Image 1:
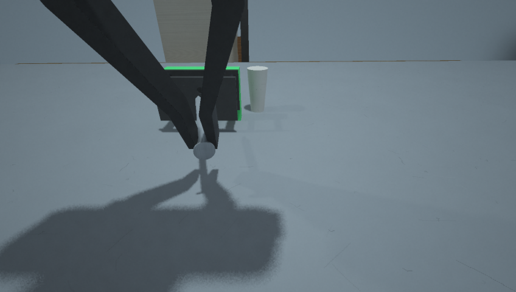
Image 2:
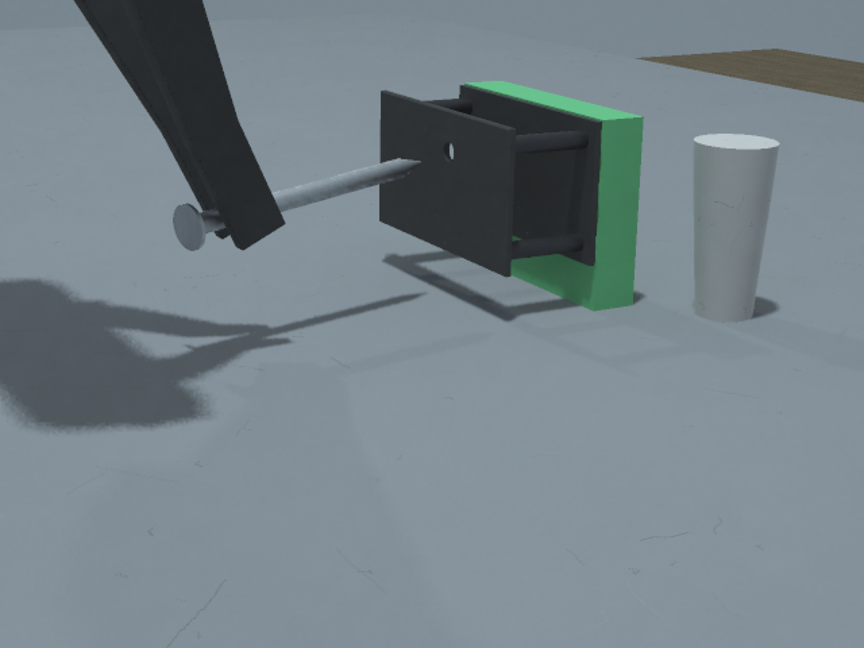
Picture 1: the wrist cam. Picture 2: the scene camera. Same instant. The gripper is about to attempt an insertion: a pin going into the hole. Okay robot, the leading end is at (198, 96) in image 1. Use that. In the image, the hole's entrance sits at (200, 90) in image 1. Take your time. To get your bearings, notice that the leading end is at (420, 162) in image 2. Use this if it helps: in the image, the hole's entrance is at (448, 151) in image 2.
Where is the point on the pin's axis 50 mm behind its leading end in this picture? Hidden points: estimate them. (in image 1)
(201, 125)

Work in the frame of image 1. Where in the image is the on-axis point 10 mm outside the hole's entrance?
(197, 93)

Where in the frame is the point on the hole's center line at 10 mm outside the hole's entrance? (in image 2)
(416, 154)

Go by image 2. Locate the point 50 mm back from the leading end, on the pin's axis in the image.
(278, 202)

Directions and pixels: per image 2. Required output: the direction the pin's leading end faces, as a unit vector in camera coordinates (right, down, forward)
[0.71, -0.26, 0.66]

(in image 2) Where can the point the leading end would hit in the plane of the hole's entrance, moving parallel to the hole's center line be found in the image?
(448, 159)

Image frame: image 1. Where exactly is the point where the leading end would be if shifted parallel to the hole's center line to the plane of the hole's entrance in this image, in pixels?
(200, 92)

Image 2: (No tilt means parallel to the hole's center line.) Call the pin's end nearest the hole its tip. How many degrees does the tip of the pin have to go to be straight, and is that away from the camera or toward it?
14°, toward the camera

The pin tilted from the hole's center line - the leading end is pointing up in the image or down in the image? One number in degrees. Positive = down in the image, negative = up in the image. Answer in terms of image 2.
-8

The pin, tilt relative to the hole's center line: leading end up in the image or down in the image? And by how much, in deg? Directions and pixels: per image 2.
up, 8°

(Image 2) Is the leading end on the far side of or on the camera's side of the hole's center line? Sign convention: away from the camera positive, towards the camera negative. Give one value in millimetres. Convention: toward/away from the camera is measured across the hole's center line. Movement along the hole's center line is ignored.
0.3
